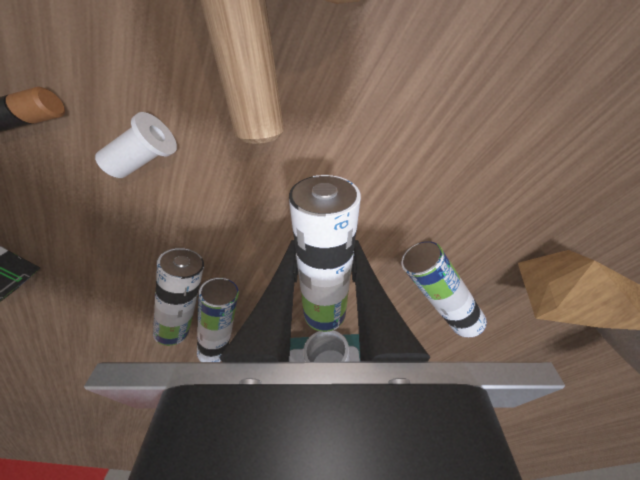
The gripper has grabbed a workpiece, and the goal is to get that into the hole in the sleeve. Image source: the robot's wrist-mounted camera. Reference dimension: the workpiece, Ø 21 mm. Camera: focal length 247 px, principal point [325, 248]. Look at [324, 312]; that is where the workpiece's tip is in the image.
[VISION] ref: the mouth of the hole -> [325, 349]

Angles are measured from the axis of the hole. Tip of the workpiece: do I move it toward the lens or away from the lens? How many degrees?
Toward the lens, 9°

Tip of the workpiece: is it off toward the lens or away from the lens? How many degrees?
Away from the lens, 9°

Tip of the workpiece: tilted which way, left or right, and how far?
5° to the left

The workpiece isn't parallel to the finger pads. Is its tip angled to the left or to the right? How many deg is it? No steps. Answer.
0°

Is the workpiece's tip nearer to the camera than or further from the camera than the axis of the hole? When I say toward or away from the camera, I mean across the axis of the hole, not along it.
Further

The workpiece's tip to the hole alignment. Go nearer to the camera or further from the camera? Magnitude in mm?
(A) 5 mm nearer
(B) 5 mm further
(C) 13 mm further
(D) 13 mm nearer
A

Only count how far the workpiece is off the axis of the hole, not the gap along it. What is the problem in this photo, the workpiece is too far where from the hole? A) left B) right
B
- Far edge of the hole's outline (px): [322, 332]
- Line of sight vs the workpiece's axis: 29°
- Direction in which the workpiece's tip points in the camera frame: [0.00, 0.68, 0.73]
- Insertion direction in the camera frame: [0.12, 0.77, 0.63]
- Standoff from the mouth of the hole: 27 mm
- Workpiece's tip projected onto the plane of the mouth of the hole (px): [330, 340]
